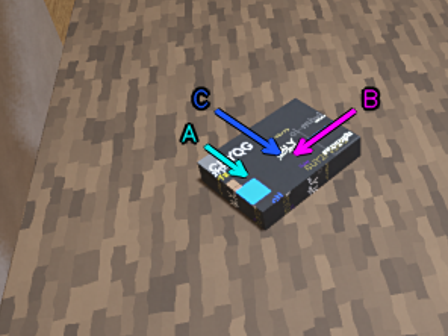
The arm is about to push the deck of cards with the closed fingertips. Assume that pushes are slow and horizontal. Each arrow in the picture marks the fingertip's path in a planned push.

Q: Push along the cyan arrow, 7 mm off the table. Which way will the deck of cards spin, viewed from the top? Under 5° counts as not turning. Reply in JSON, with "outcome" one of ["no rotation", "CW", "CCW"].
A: {"outcome": "CCW"}
